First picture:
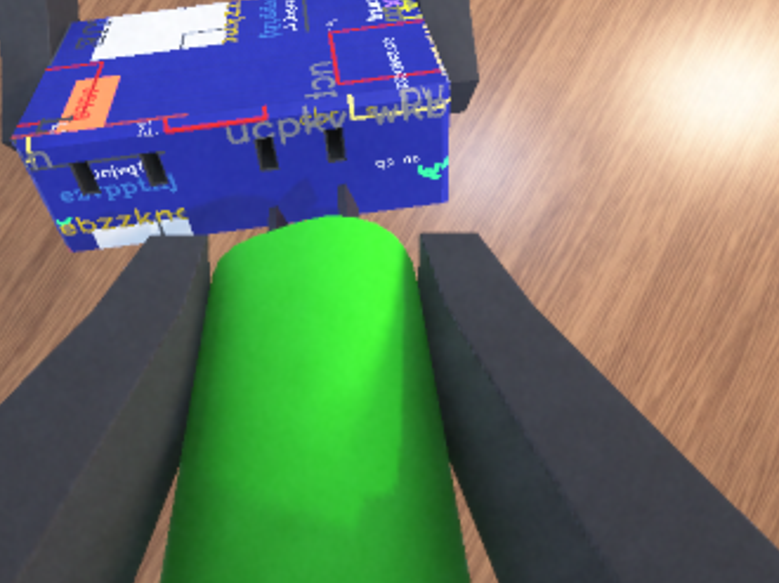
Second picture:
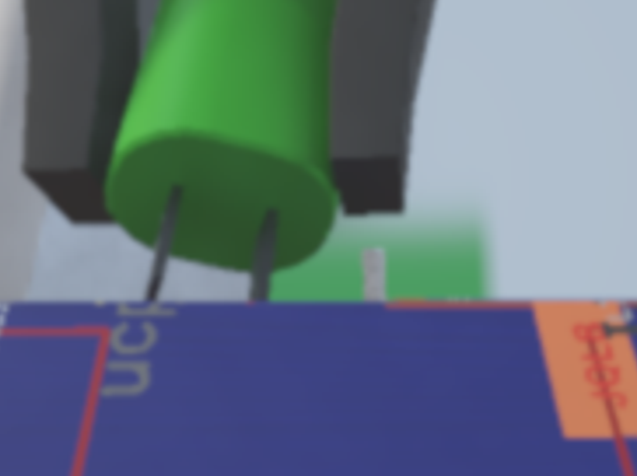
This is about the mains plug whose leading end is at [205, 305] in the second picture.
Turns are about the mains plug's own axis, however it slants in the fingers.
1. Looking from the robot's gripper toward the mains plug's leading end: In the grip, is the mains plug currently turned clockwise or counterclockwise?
Counterclockwise

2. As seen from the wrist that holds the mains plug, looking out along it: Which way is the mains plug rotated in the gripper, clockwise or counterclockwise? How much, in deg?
Counterclockwise, 23°

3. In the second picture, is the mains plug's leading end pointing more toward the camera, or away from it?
Toward
